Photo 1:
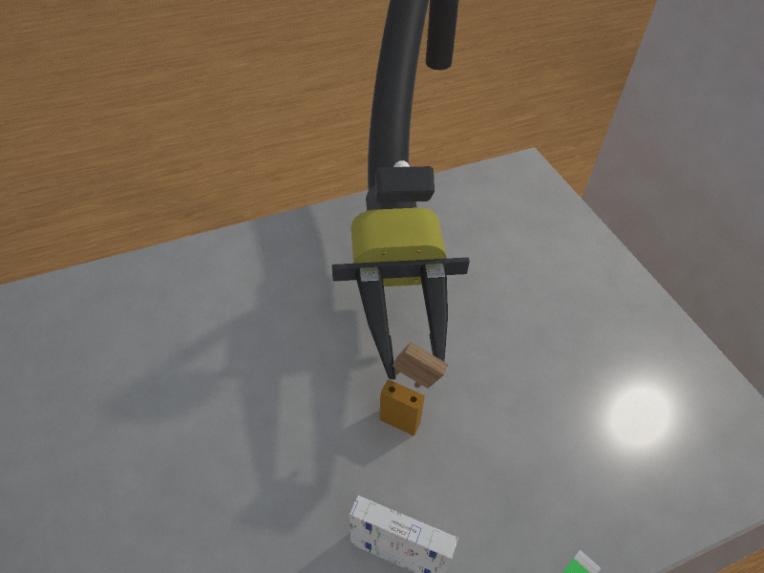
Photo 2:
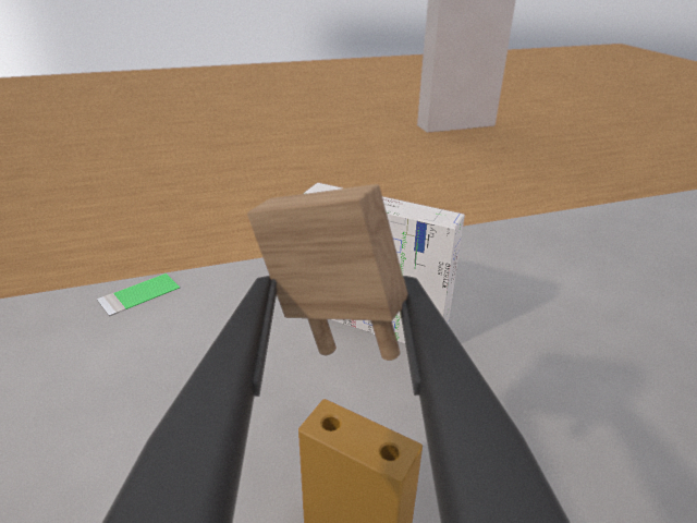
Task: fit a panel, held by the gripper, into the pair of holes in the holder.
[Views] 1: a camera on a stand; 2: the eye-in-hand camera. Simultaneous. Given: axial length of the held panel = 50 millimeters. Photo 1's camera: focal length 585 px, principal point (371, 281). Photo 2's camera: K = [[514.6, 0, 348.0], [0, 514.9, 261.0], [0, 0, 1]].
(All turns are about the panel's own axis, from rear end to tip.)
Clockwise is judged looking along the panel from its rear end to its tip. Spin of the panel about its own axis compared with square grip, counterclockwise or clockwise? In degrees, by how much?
Clockwise, 31 degrees
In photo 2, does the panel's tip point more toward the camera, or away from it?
Away
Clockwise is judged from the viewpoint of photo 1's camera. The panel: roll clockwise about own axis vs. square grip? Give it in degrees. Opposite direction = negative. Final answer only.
31
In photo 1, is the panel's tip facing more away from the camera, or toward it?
Away
